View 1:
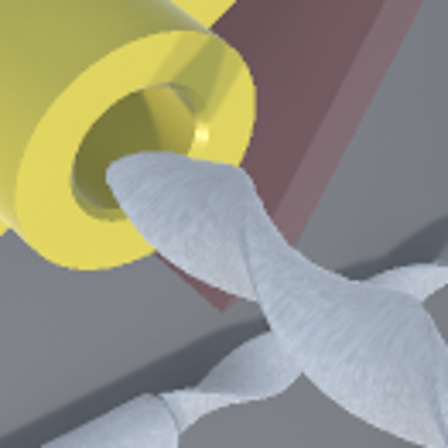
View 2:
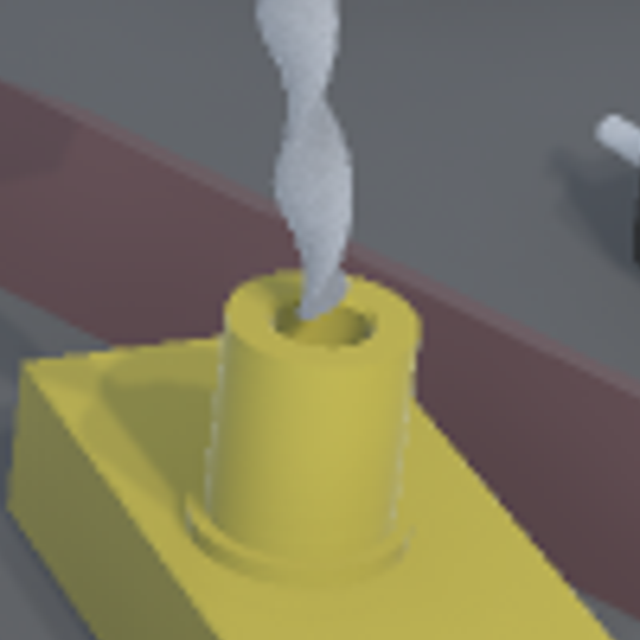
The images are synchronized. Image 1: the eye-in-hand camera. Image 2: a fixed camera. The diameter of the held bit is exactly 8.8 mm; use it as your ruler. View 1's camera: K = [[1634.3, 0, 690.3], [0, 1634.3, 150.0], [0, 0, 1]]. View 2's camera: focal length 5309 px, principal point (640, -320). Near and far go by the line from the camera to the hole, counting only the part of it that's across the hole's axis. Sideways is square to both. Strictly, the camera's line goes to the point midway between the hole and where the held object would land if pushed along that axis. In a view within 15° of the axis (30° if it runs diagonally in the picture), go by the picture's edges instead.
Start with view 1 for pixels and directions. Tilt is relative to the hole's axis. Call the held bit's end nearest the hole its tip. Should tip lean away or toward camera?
toward
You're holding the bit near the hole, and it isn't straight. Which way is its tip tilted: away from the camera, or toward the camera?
away
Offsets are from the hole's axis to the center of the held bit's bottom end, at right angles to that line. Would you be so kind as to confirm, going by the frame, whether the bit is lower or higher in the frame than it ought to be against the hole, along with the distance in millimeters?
Lower, 1 mm
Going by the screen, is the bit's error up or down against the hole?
The error is down on the screen.
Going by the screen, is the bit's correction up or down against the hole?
The correction is up on the screen.
